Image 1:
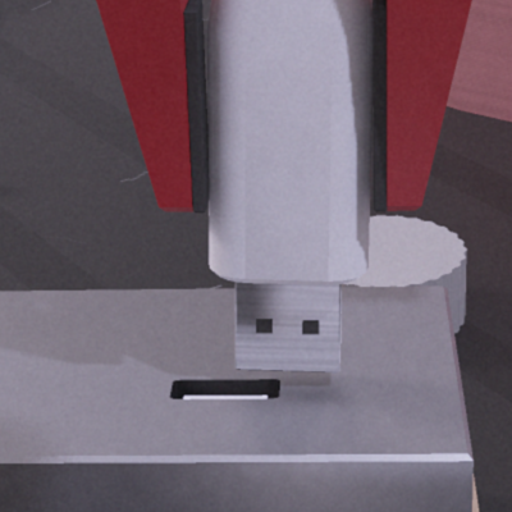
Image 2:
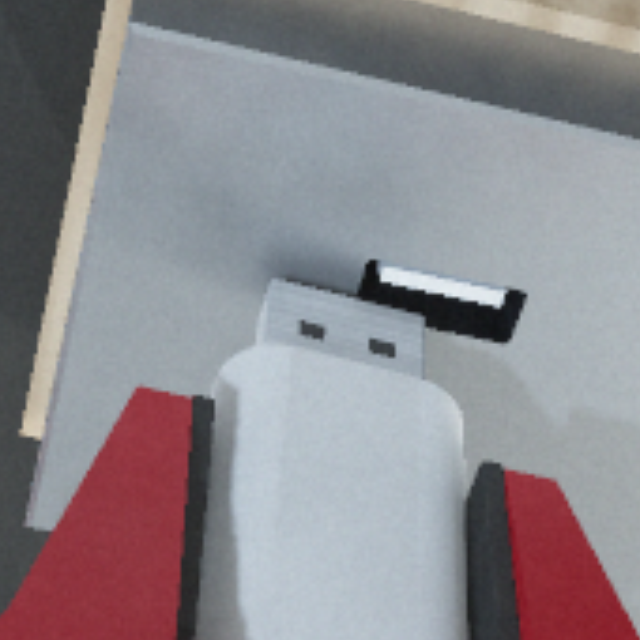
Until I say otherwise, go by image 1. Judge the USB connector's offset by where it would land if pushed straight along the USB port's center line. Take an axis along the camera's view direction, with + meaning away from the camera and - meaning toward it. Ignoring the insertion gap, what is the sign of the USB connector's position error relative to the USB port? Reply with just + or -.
+
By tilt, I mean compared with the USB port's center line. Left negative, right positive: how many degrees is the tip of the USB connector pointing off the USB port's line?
-2°
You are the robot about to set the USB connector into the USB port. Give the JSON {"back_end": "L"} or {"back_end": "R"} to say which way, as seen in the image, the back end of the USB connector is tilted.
{"back_end": "R"}
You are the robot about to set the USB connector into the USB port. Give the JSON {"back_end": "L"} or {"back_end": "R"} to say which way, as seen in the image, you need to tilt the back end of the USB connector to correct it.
{"back_end": "L"}
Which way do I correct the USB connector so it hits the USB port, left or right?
left
